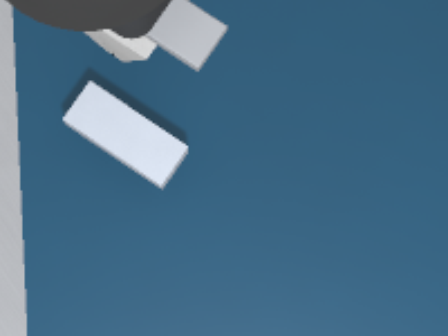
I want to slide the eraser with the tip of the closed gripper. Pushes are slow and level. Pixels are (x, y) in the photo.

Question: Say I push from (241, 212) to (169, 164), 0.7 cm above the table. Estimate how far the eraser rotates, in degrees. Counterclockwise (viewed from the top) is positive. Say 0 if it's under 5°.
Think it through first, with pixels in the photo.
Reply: In the photo, it goes mostly left.
The center of mass is at (126, 135).
The push's line passes through the center of mass.
Pushing left, through the center of mass, slides it with almost no turn.
Answer: 0
